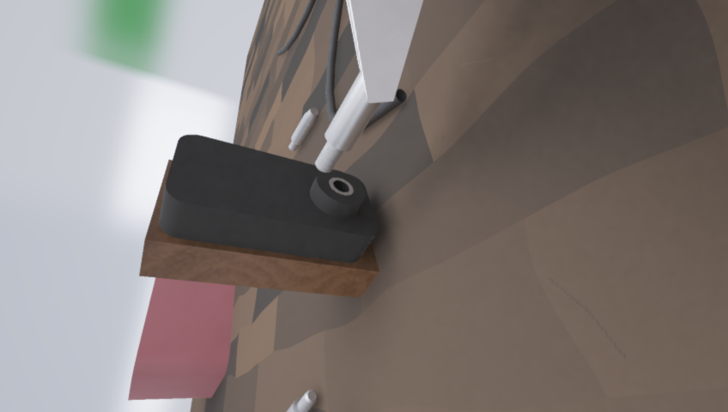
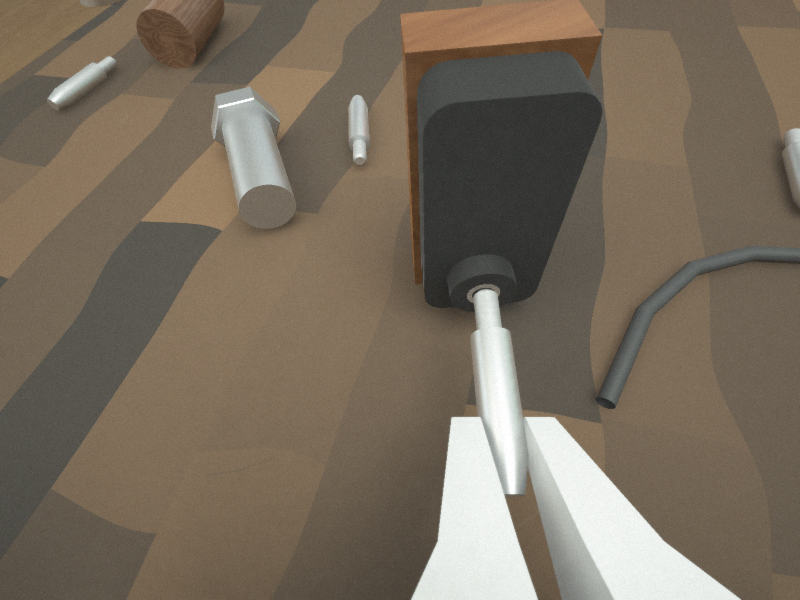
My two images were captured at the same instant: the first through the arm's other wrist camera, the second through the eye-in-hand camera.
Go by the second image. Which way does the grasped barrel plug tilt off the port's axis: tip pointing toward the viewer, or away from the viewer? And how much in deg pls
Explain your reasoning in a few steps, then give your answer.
Tip at (485, 293)
30 mm back along its center line: (500, 422)
If it were straight, that would be at (511, 420)
The difference has a component of 1.9 px away from the viewer
At about 1.52 px/mm, that's 1.9 / 1.52 = 1.2 mm
Its rear end leans asin(1.2 / 30) = 2° that way, so its tip points toward the viewer
So: 2 degrees toward

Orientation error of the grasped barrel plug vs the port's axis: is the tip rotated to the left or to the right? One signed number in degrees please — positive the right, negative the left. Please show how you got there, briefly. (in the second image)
Tip at (485, 293)
30 mm back along its center line: (500, 422)
If it were straight, that would be at (511, 420)
The difference has a component of 10.7 px to the left
At about 5.22 px/mm, that's 10.7 / 5.22 = 2.0 mm
Its rear end leans asin(2.0 / 30) = 4° that way, so its tip points to the right
So: 4

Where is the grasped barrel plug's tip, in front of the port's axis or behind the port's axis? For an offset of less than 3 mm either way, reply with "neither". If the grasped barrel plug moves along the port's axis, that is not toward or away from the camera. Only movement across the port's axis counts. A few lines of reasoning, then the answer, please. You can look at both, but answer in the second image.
The second image: tip at (485, 293), port at (483, 294)
The first image: tip at (322, 168), port at (341, 186)
Let g be the gap along the axis, d the offset away from the second image's camera, and s the offset to the right in the second image
s ≈ 0.4 mm
In the second image it looks -0.1 mm out along the axis: 0.84 g + 0.55 d = -0.1
In the first image it looks -7.7 mm across the axis (right is positive): 0.78 d - 0.62 s = -7.7
Solving: g = 6.1 mm, d = -9.6 mm
So: in front
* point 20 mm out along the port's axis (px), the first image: (368, 137)
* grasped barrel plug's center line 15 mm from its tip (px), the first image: (345, 130)
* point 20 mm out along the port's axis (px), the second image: (497, 364)
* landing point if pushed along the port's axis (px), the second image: (480, 272)
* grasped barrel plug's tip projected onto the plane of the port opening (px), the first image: (315, 183)
